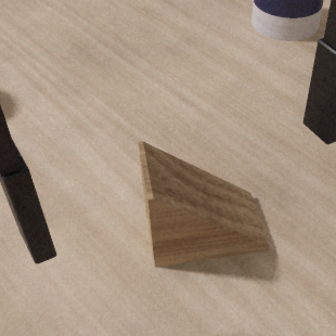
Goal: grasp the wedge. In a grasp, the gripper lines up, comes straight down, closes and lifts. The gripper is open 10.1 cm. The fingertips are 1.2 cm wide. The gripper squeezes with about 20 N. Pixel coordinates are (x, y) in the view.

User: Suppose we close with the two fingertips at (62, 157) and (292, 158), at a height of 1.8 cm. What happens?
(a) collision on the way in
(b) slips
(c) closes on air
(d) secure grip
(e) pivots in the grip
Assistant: c
